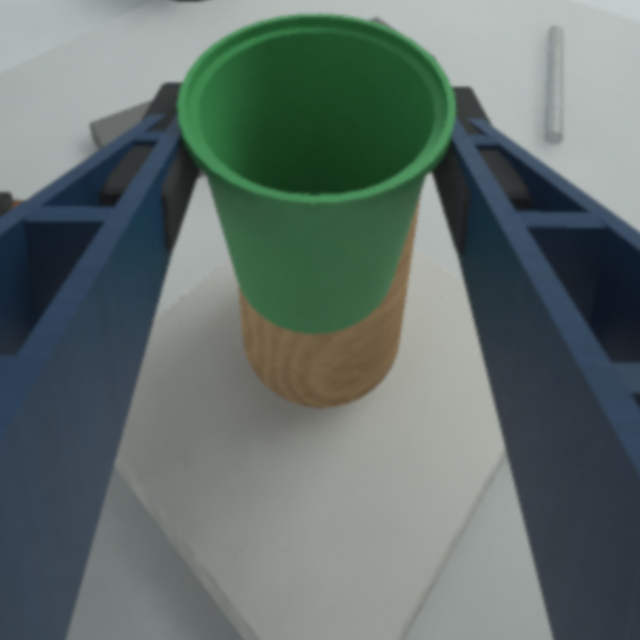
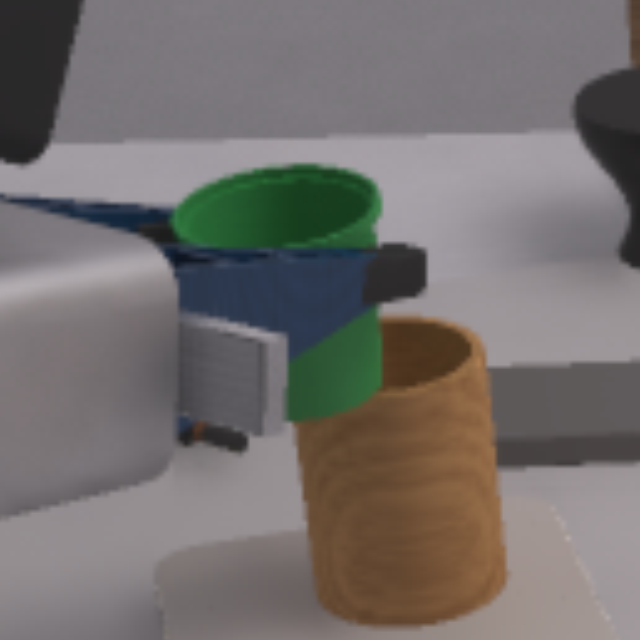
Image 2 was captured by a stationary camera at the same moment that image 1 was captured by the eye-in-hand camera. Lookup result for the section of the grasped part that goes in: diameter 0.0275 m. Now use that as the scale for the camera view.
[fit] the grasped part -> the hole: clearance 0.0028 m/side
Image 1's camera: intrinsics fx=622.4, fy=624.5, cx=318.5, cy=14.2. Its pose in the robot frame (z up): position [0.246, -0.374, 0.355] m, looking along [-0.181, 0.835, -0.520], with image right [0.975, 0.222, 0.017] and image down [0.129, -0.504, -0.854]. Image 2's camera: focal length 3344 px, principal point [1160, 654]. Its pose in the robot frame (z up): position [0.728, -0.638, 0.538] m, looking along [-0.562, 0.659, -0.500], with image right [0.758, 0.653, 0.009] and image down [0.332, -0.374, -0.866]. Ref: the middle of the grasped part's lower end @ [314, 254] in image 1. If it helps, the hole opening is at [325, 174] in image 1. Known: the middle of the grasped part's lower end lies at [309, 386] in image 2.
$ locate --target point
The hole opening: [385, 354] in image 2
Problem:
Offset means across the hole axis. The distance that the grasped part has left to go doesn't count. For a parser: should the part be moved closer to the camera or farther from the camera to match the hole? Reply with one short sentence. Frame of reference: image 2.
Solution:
It should be moved farther from the camera.
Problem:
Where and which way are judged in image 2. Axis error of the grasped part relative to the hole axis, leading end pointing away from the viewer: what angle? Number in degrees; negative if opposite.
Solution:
+2.1
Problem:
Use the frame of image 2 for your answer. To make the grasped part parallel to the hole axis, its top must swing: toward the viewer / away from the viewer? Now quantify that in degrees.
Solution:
2.1° away
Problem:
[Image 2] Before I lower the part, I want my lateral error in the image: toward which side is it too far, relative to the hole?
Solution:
The left.
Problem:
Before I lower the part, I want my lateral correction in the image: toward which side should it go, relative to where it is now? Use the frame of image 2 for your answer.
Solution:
The right.
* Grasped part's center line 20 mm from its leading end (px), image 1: [315, 175]
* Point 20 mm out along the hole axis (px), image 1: [328, 94]
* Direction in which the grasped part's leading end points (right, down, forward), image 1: [-0.01, 0.82, 0.57]
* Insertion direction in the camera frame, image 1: [-0.02, 0.85, 0.52]
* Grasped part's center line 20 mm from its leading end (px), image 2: [292, 291]
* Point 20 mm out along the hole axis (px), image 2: [374, 259]
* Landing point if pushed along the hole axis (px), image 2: [309, 390]
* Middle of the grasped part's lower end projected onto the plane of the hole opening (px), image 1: [314, 258]
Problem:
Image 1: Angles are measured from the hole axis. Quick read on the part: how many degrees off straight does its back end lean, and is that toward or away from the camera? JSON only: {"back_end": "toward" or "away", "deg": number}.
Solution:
{"back_end": "toward", "deg": 3.2}
